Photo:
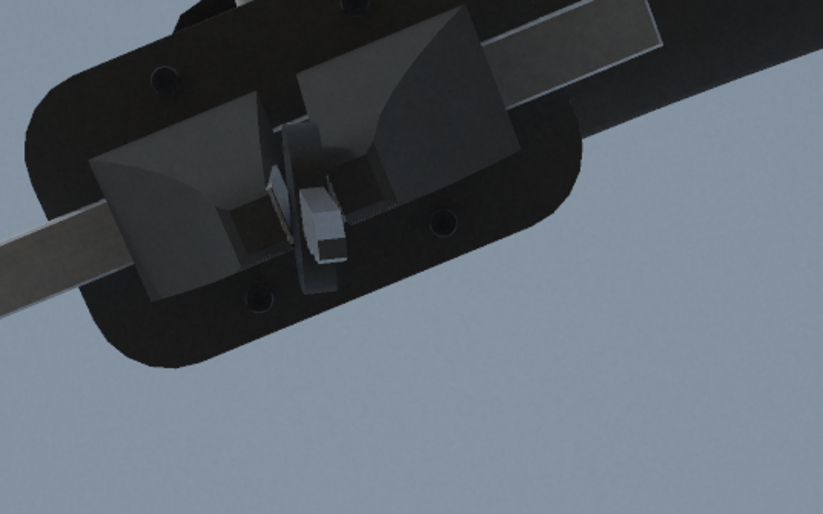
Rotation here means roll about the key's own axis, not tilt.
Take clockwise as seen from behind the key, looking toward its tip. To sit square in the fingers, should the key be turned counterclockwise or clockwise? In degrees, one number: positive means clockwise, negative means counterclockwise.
16.4
